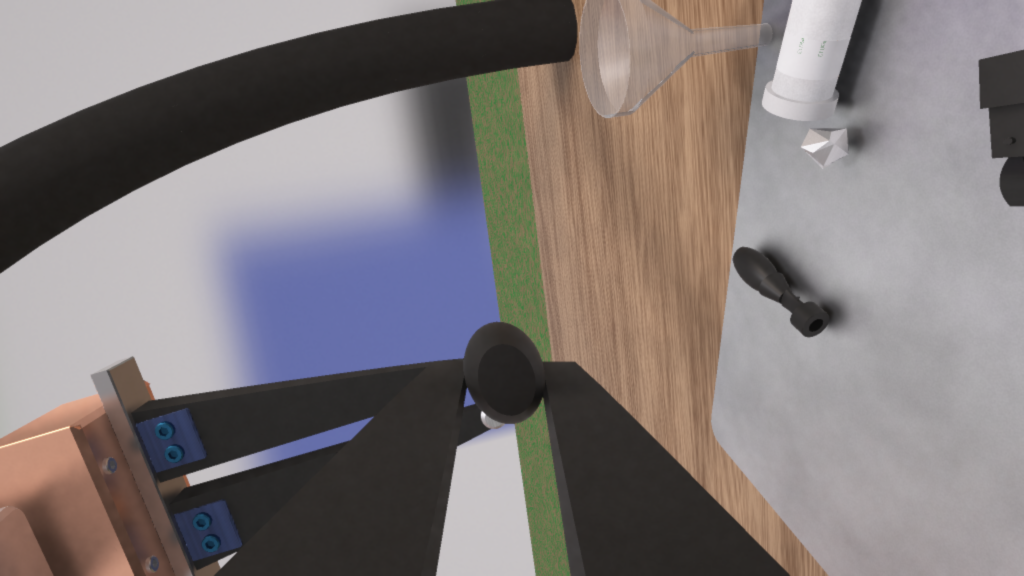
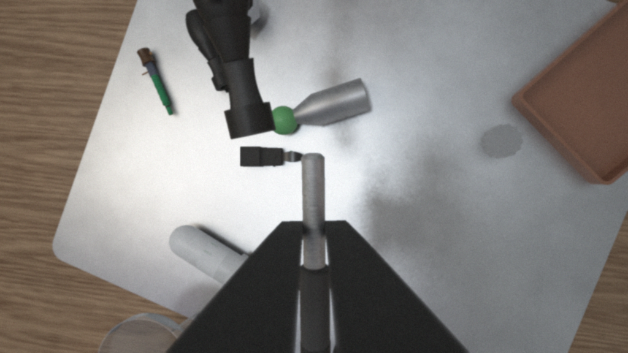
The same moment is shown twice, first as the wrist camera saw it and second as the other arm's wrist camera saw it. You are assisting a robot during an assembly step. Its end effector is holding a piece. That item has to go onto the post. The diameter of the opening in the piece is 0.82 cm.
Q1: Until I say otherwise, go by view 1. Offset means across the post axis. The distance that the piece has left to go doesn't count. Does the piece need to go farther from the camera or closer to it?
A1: Farther from the camera, by 21 mm.

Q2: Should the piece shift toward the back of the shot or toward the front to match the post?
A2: Toward the back

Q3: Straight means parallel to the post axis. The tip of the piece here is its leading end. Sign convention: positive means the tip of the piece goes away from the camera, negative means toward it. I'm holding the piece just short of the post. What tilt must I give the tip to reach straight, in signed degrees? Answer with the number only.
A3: -12

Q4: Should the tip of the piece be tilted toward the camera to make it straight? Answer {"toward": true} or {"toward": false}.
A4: {"toward": true}

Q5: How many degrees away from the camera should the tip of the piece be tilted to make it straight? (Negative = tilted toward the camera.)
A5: -12°

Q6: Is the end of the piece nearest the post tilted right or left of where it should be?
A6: left
